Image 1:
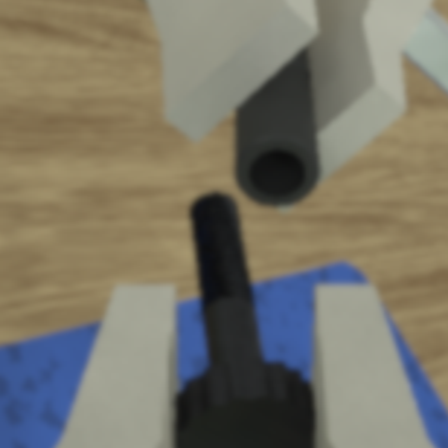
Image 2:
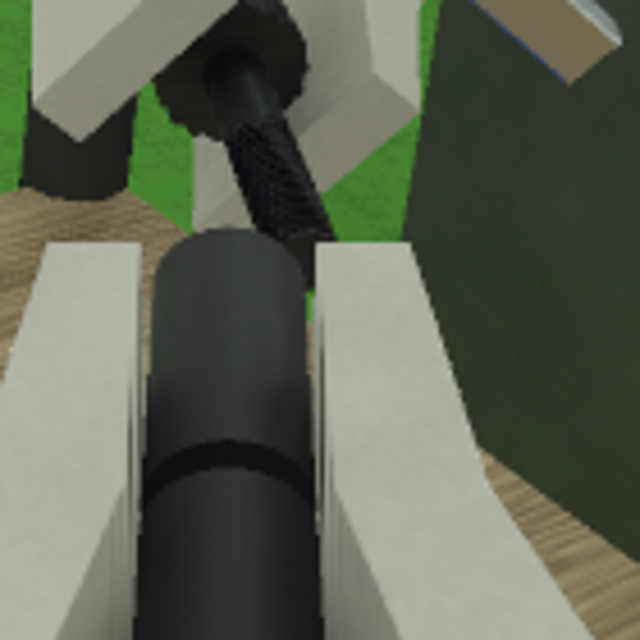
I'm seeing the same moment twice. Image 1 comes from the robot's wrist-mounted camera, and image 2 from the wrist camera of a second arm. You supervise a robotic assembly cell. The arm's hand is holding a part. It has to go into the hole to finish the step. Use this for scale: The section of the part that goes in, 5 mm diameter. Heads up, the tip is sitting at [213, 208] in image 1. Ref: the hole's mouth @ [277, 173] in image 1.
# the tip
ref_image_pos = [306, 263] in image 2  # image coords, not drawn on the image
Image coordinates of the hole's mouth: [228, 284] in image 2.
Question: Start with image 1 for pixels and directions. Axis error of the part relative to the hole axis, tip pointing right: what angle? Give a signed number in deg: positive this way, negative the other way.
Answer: -7
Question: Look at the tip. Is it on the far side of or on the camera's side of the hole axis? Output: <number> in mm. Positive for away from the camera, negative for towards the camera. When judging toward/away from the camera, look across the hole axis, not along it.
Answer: -0.5
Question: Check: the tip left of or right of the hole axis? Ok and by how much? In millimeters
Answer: Left, 6.5 mm
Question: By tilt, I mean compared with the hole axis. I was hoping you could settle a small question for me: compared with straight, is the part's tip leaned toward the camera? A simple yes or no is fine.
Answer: Yes
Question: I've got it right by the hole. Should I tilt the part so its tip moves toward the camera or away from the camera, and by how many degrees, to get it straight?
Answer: Tip away from the camera, 9°
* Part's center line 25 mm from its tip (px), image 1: [245, 422]
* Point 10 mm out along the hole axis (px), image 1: [280, 230]
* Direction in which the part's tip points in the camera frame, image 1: [-0.13, -0.57, 0.81]
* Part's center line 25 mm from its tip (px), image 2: [228, 63]
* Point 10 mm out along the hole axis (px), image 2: [228, 182]
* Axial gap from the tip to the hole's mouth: 7.0 mm
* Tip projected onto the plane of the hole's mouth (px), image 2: [311, 337]
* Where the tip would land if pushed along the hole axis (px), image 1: [215, 169]
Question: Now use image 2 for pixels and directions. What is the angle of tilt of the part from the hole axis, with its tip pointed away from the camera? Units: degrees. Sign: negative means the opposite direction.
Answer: -1
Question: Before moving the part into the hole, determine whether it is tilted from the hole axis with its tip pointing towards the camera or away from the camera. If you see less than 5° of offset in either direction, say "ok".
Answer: ok
